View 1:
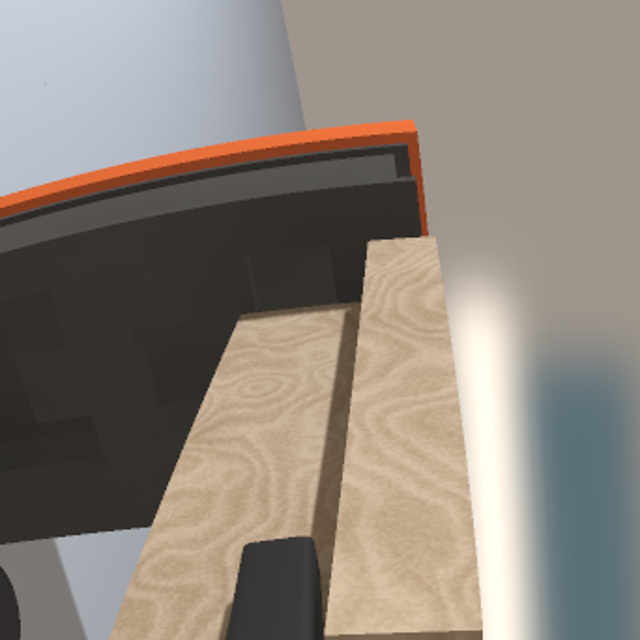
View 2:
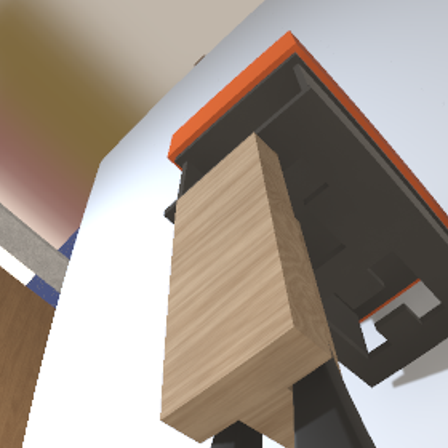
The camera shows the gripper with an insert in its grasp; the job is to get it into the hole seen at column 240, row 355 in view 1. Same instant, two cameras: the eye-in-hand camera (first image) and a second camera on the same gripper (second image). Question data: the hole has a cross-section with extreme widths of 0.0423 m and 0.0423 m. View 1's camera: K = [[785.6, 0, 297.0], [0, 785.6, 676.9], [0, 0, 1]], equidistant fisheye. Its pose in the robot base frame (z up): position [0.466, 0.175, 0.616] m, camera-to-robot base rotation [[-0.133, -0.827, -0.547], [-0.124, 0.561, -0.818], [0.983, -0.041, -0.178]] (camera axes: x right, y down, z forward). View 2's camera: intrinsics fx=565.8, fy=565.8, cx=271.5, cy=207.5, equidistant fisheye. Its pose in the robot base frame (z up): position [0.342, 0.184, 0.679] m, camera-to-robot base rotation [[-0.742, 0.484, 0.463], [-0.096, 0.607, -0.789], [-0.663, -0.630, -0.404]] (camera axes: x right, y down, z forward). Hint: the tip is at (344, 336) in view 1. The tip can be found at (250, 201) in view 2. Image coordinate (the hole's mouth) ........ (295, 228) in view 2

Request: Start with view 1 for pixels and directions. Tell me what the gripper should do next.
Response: Move the insert 19 mm left and 11 mm farther from the camera. Then slide it straight in.

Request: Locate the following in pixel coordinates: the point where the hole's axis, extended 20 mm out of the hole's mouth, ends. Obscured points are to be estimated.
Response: (223, 398)

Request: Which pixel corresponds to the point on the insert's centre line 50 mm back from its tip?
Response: (323, 476)

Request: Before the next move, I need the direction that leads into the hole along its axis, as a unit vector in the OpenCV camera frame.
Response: [0.09, -0.73, 0.68]

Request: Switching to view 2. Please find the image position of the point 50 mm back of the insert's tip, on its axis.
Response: (262, 282)

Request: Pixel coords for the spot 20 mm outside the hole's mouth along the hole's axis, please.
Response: (300, 257)

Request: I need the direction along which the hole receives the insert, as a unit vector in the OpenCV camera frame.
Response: [-0.07, -0.49, 0.87]

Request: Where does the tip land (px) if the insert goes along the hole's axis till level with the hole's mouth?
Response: (250, 196)

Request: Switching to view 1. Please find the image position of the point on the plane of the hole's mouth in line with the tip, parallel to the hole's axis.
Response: (344, 330)
